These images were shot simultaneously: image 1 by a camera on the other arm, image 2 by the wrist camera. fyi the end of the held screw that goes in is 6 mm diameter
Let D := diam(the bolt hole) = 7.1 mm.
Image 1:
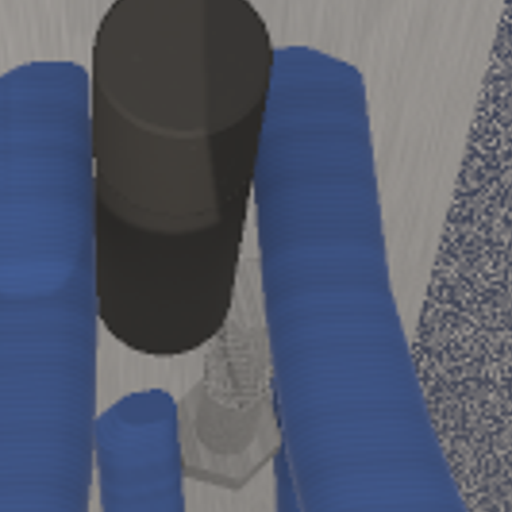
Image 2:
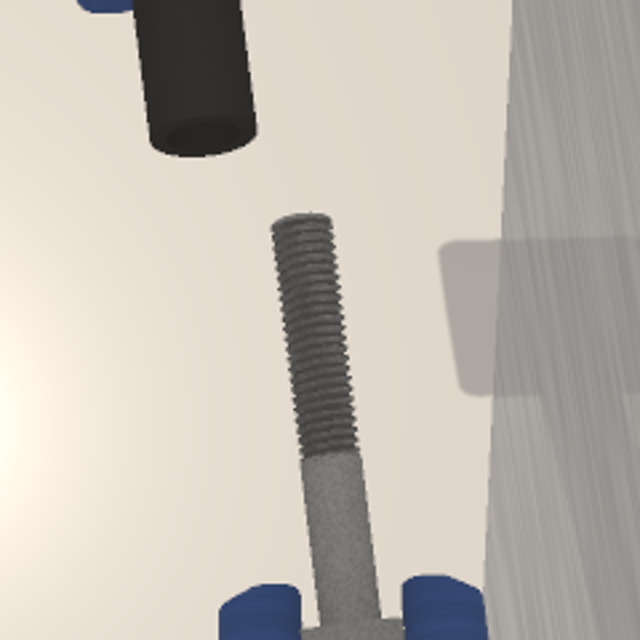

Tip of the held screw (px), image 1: x=256, y=292
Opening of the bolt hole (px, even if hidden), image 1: x=163, y=289
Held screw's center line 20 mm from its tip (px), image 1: x=238, y=368
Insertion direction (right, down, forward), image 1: [0.04, -0.40, -0.92]
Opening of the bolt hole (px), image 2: x=203, y=137
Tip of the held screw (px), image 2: x=301, y=222
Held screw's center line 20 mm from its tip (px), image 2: x=327, y=433
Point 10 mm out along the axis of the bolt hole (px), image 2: x=217, y=242
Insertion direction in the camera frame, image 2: [-0.13, -0.99, 0.02]
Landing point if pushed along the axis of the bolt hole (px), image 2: x=289, y=130
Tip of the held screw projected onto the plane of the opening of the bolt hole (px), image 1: x=264, y=252
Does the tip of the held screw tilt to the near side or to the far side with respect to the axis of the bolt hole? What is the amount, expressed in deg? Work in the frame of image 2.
0°
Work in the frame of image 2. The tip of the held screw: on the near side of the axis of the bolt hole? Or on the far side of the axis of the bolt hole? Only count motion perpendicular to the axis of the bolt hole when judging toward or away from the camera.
Far side
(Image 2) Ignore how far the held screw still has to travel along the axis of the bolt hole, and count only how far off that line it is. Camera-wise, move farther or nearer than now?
Nearer
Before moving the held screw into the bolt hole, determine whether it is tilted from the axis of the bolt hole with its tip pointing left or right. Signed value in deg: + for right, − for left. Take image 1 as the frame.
0
